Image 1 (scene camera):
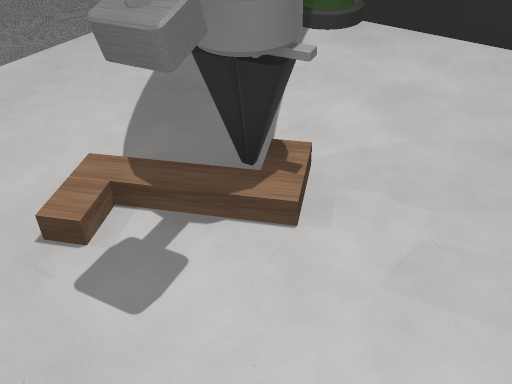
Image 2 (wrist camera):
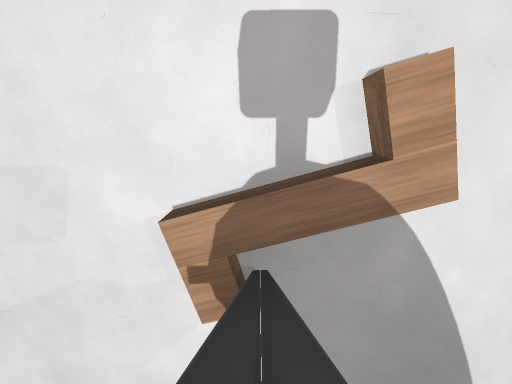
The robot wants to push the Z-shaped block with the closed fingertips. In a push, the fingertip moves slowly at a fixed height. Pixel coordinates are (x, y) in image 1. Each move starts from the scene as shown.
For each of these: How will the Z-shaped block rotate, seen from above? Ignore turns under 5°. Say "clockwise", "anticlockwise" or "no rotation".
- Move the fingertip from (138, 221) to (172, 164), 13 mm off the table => clockwise
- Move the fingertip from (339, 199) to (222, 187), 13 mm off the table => no rotation
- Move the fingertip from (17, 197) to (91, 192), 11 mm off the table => no rotation
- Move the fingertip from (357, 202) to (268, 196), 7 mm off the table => no rotation
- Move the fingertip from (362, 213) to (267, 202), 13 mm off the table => no rotation
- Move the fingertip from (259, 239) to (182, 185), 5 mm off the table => anticlockwise
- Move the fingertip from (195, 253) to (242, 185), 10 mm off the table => anticlockwise
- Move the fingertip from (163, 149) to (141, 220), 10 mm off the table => anticlockwise
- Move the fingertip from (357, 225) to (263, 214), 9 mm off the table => no rotation
